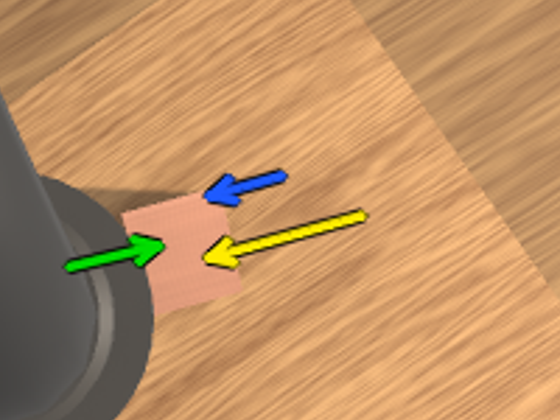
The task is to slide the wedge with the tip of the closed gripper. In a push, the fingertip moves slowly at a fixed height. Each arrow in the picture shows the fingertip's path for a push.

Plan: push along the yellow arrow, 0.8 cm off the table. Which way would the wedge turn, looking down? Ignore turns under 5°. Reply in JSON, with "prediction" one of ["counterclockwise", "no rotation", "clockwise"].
{"prediction": "clockwise"}
